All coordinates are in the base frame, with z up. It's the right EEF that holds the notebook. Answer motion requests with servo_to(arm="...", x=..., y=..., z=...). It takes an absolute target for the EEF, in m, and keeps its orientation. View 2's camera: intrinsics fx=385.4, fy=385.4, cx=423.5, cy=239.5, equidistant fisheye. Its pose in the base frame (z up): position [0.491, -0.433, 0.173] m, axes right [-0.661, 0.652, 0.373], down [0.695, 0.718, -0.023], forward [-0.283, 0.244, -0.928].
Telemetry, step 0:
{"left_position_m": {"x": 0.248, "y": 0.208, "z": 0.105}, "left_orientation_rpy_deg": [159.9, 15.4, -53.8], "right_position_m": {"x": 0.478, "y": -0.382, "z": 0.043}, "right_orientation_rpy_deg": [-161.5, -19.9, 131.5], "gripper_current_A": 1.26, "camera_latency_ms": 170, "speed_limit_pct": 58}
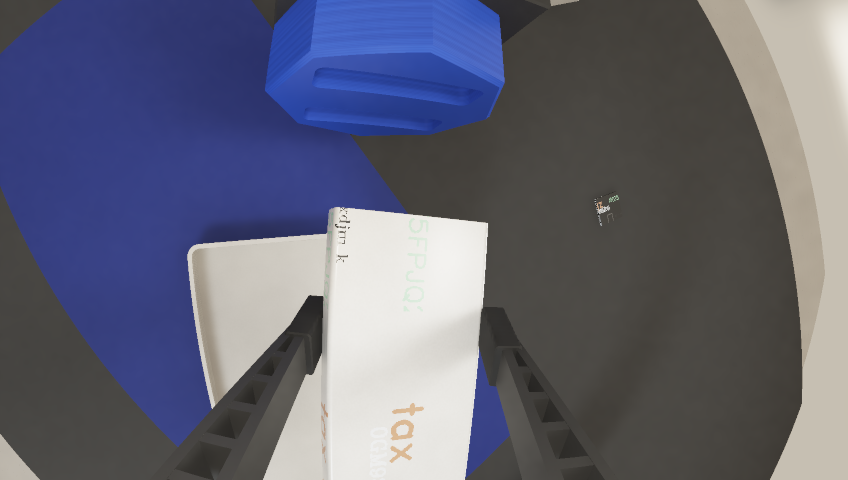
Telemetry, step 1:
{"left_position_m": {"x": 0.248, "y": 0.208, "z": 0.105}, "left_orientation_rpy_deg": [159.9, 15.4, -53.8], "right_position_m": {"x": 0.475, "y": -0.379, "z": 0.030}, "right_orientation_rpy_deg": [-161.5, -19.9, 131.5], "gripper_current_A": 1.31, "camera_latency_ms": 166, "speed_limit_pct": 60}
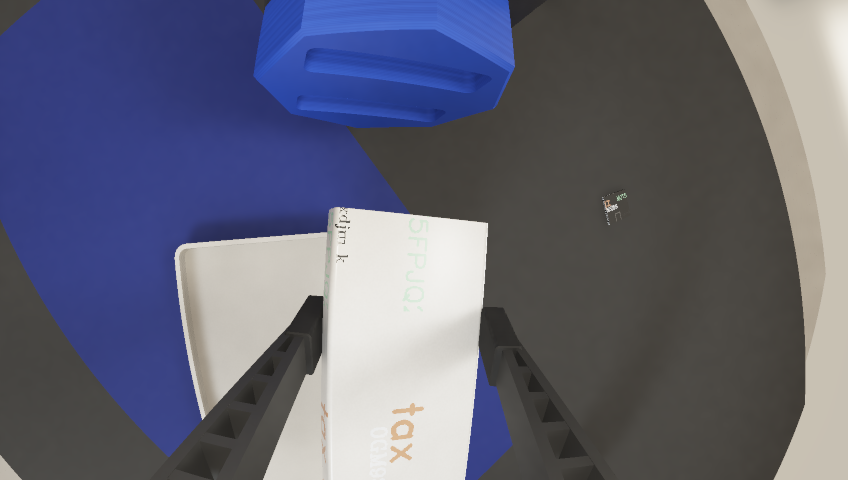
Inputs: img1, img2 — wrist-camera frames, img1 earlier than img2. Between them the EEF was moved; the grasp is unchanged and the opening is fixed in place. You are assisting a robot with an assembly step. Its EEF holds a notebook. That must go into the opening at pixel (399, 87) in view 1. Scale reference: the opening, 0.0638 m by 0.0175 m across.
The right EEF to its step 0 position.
servo_to(arm="right", x=0.478, y=-0.382, z=0.043)

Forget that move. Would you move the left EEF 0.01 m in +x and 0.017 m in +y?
servo_to(arm="left", x=0.258, y=0.225, z=0.105)
